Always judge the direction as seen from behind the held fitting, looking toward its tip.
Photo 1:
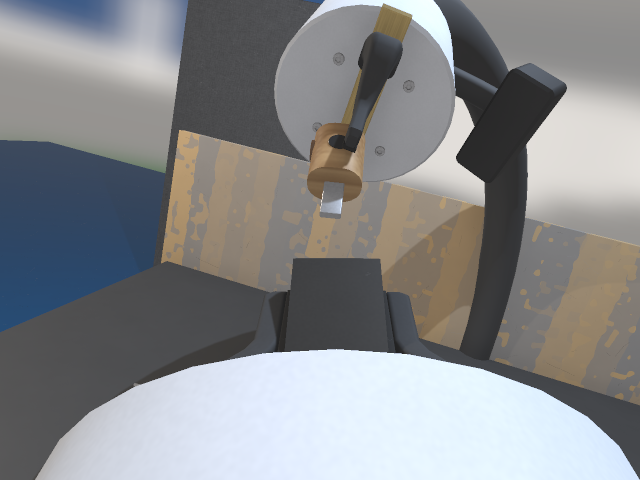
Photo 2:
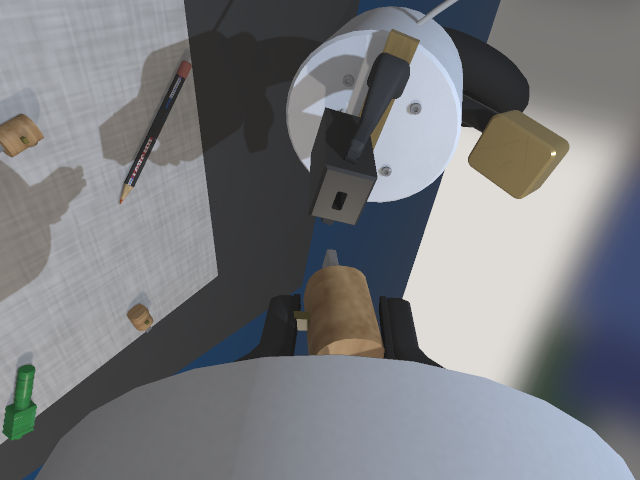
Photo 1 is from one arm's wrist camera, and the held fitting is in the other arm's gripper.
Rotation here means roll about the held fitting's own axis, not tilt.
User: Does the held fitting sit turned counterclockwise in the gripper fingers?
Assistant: No

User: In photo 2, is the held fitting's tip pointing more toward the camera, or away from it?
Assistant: Away

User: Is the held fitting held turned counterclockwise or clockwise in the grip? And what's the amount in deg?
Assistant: Clockwise, 13.3 deg
